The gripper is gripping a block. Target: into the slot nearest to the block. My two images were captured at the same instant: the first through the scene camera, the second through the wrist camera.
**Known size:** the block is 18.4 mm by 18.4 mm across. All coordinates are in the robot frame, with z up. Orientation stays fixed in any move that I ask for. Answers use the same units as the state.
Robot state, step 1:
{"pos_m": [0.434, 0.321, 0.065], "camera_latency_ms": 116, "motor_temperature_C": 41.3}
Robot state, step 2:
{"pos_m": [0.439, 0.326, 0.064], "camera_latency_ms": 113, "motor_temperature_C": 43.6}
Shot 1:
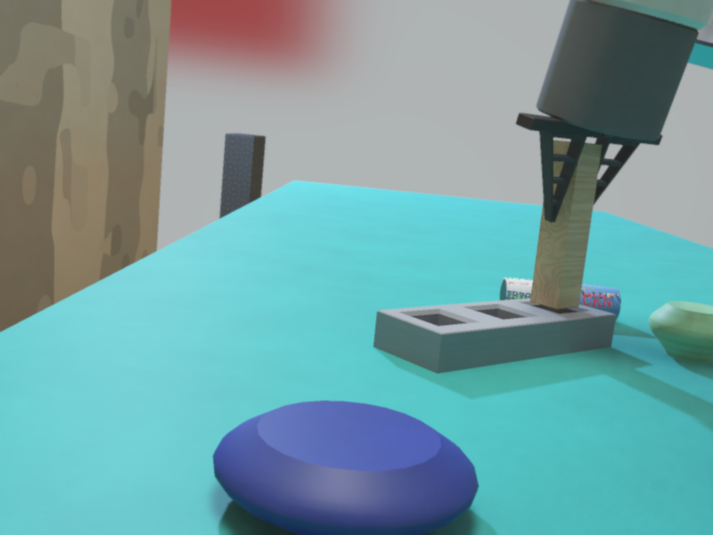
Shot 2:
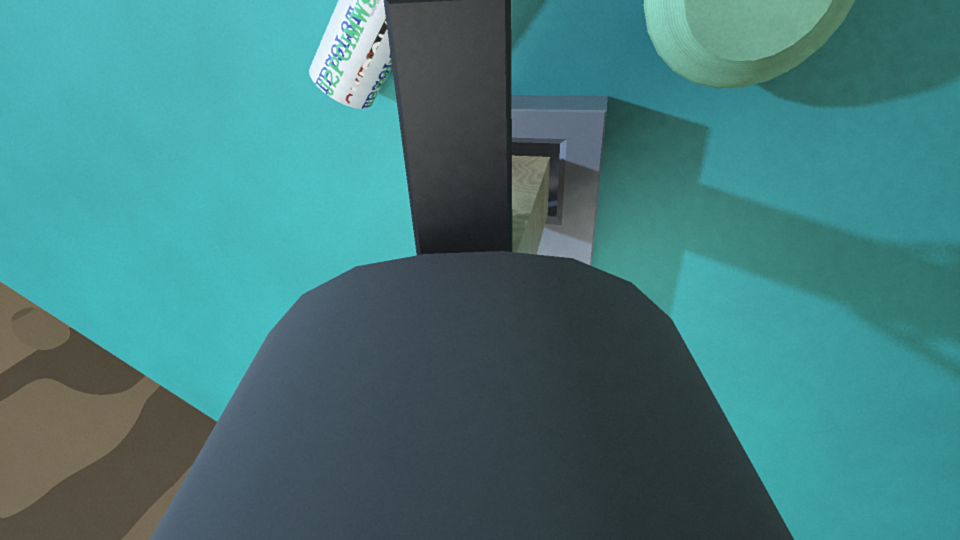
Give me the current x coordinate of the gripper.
0.439
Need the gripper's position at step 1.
[0.434, 0.321, 0.065]
